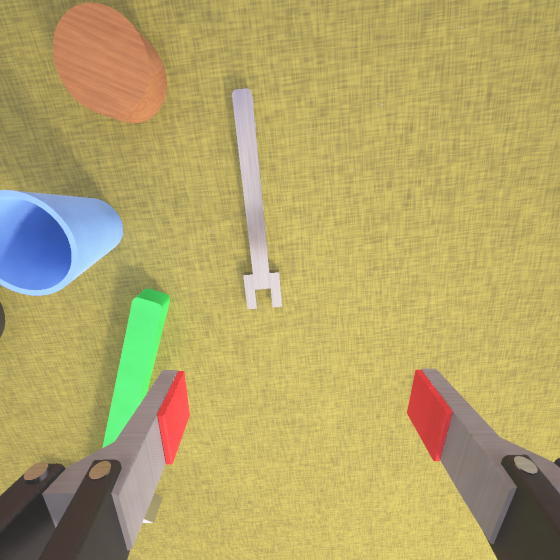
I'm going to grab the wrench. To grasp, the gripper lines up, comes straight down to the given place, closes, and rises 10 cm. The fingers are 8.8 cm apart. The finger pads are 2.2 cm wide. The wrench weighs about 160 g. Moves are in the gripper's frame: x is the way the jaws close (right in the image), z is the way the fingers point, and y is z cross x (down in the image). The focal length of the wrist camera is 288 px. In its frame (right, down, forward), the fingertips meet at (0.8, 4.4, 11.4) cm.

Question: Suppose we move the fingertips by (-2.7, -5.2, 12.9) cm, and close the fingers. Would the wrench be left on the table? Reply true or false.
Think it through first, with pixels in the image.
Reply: Open fingertips: (192, 214) and (310, 215)
Their height above the table: 1.4 cm
Way in: clear.
Between the pads: nothing. They close 0.6 cm short of it.
Answer: true

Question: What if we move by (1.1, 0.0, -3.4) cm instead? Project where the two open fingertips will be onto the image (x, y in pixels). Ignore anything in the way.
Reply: (192, 478) and (500, 474)

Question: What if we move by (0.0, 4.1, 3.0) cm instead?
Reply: (211, 414) and (373, 412)
